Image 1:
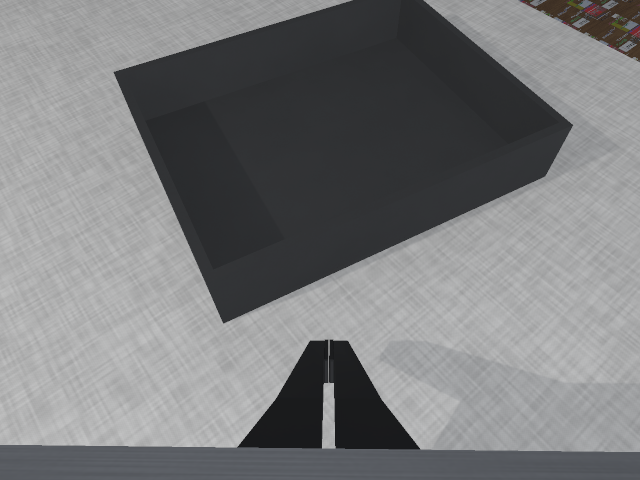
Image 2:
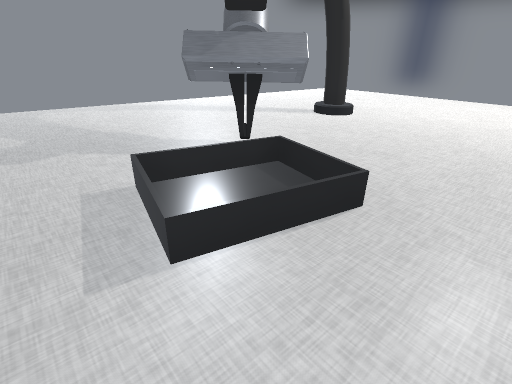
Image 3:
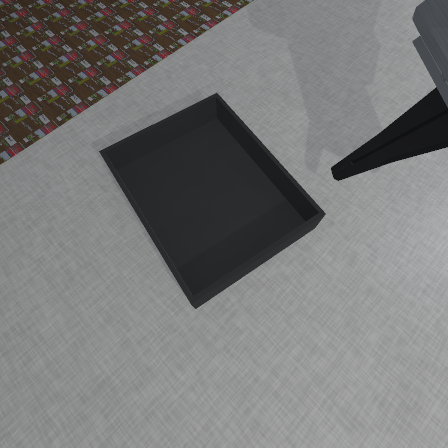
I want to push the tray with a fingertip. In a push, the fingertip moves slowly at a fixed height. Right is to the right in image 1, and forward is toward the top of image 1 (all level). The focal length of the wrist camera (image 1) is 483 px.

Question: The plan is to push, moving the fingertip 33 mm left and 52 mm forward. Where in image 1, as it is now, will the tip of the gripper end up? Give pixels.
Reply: [241, 221]

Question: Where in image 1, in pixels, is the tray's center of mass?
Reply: [329, 134]

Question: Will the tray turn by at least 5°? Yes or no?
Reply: Yes

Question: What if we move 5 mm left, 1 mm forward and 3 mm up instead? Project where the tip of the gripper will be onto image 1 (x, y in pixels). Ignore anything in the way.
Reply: [312, 343]
